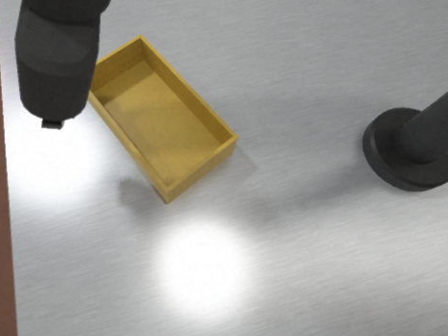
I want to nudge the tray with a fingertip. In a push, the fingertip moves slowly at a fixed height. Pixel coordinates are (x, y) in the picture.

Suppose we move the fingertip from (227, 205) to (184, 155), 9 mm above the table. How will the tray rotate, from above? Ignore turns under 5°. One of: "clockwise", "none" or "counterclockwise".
none
